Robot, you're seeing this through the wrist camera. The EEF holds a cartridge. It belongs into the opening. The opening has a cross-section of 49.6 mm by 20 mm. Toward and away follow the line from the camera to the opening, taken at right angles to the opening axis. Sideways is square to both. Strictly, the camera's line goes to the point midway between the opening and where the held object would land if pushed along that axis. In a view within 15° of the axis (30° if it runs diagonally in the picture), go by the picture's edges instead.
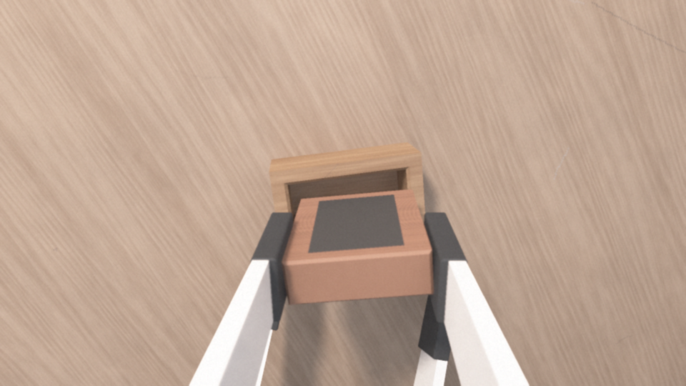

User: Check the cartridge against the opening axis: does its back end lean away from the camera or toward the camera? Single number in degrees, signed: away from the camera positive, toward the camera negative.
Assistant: 0.7
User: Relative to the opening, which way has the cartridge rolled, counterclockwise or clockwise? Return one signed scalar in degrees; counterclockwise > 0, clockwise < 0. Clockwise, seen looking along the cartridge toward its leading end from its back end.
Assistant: 0.0
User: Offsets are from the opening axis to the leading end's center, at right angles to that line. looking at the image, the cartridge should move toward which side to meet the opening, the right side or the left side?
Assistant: the left side
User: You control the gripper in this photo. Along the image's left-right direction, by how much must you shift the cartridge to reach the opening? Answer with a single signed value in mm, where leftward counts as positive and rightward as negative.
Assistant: +1.5 mm
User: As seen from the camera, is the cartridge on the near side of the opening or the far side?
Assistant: far
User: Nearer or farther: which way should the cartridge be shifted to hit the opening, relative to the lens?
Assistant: Nearer
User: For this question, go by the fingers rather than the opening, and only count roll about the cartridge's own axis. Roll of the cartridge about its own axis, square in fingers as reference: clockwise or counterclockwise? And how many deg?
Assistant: 5.4 deg counterclockwise
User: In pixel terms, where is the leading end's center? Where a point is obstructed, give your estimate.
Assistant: [358, 210]
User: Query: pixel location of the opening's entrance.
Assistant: [350, 200]
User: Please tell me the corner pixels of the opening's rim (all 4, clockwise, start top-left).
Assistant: [287, 185], [406, 170], [410, 215], [294, 231]
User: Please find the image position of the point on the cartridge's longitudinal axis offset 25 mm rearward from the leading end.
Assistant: [358, 236]
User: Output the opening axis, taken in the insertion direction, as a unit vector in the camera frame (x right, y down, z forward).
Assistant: [-0.10, -0.28, 0.96]
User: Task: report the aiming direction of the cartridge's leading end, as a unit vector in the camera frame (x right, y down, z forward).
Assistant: [0.03, -0.34, 0.94]
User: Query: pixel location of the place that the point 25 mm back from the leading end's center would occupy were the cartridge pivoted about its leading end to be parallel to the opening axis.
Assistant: [367, 232]
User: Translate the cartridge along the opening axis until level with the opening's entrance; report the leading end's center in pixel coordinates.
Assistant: [356, 207]
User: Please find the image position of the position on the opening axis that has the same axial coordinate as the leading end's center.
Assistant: [351, 204]
